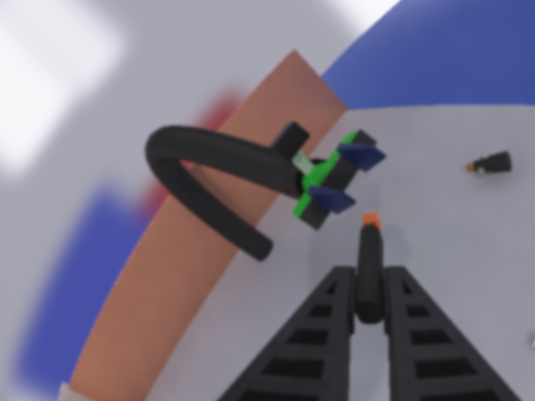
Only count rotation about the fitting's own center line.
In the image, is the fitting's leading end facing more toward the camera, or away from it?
Away
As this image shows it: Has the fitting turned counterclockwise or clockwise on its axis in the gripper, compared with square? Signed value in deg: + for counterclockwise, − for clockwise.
14
